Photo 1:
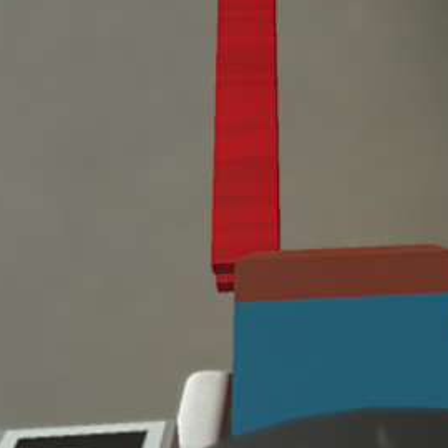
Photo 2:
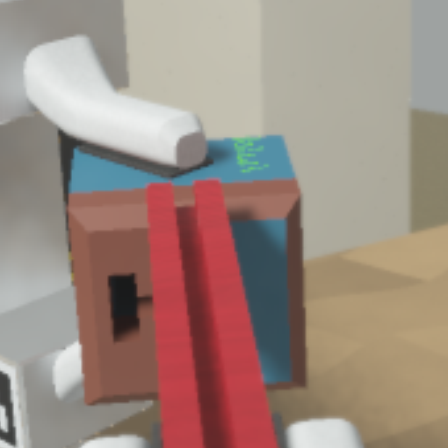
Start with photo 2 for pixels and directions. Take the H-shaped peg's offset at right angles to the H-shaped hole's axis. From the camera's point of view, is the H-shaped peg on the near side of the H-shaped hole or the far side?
The near side.
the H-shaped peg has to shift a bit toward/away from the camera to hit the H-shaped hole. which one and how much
away, 12.6 mm
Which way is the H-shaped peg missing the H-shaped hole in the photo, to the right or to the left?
It's missing it to the right.
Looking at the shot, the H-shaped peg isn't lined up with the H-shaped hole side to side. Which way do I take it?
Left
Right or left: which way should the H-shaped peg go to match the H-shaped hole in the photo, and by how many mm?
Left, 5.3 mm
